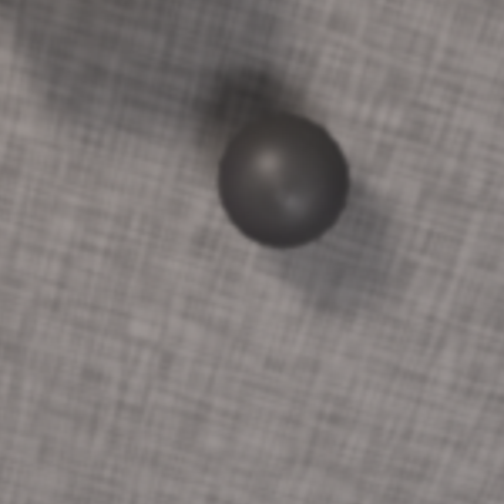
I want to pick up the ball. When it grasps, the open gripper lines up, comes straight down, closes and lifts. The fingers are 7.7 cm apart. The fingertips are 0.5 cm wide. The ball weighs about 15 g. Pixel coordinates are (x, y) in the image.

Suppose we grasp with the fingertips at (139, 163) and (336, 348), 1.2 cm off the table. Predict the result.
The fingers miss it, and close on air.
